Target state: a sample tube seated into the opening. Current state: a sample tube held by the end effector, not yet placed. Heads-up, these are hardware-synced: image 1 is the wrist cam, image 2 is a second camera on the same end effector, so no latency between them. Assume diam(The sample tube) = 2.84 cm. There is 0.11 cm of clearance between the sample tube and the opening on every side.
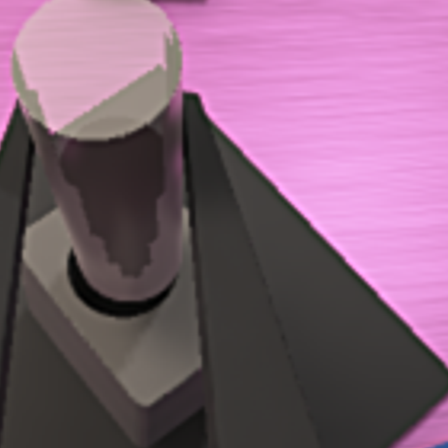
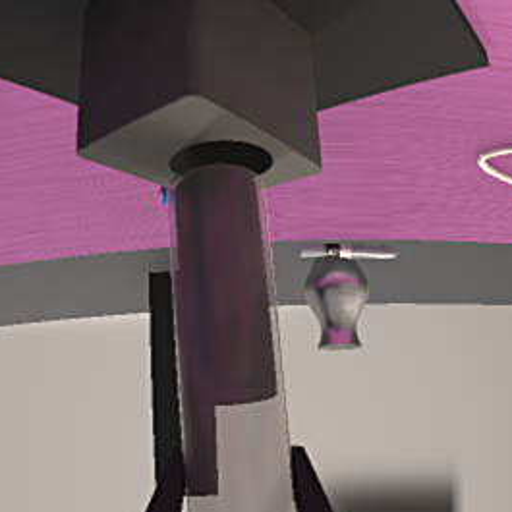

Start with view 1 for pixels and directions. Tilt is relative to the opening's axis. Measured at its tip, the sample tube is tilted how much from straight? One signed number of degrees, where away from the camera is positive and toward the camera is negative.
+7°
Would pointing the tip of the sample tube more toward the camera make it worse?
No
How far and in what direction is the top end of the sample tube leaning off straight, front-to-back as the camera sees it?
7° toward the camera
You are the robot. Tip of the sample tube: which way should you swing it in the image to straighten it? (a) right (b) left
b
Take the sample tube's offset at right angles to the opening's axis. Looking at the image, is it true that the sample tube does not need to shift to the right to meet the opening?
Yes
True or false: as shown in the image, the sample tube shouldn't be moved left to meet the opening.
False
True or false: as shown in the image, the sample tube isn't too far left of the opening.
True
